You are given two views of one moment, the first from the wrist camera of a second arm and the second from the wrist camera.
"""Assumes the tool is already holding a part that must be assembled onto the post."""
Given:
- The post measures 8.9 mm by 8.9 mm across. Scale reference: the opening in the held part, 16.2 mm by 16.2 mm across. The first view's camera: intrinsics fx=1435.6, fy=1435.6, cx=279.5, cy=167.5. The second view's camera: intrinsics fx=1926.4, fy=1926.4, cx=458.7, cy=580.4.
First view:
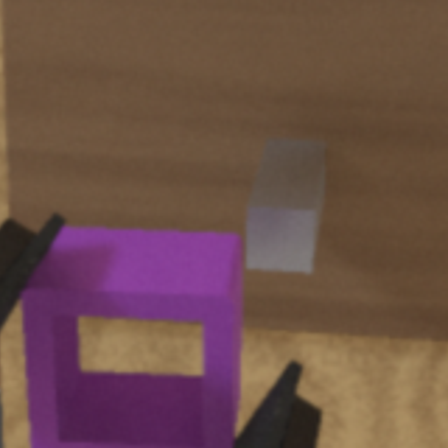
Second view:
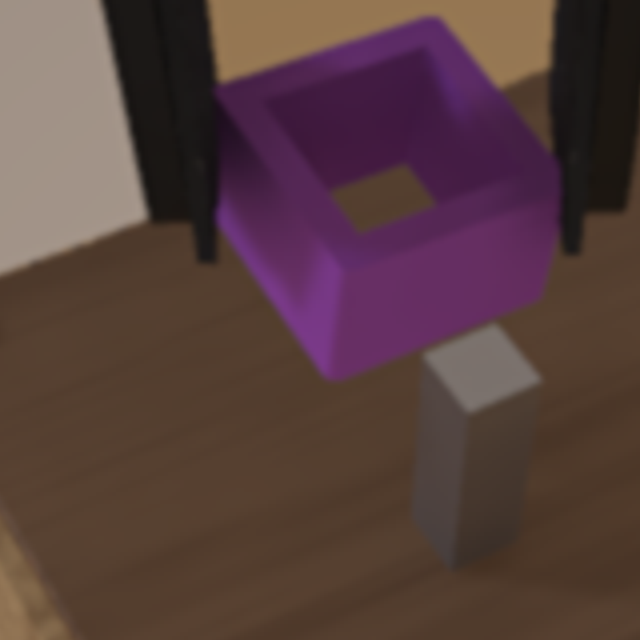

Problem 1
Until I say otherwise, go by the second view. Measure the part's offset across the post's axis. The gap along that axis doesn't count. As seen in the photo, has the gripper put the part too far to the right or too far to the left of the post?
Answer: It has put it too far to the left.
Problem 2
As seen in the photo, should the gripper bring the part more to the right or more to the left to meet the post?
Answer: It should bring it more to the right.
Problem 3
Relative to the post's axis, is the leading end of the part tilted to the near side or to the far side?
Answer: far side
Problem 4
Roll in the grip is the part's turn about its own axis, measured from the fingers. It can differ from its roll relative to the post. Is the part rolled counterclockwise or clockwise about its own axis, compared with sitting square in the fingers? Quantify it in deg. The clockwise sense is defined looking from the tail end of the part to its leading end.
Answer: counterclockwise, 30°
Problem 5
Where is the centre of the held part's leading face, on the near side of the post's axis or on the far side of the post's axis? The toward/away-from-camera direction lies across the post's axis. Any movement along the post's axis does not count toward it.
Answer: near side
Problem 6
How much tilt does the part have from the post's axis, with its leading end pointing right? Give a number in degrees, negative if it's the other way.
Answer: -5
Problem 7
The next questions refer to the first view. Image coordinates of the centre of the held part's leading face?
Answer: (146, 314)
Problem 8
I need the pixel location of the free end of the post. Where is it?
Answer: (280, 239)
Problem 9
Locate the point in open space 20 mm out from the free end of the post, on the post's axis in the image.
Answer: (265, 304)
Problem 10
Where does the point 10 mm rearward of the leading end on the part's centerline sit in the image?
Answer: (134, 360)
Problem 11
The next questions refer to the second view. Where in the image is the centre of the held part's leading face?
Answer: (375, 252)
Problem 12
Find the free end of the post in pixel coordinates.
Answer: (482, 367)
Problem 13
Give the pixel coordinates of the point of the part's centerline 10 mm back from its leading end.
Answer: (387, 174)
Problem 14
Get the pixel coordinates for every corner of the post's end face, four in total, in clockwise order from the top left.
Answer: (422, 354), (495, 323), (542, 380), (468, 413)
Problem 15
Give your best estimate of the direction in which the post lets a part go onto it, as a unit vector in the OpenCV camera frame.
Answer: [-0.06, 0.57, 0.82]
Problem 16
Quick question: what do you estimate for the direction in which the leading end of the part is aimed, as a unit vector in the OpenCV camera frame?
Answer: [-0.14, 0.52, 0.84]
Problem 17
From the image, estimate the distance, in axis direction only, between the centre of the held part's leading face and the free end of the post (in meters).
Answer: 0.0239 m
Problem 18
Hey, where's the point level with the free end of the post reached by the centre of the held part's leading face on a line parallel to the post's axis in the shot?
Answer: (369, 421)
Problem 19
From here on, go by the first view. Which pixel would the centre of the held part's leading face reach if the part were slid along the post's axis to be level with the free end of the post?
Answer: (177, 236)
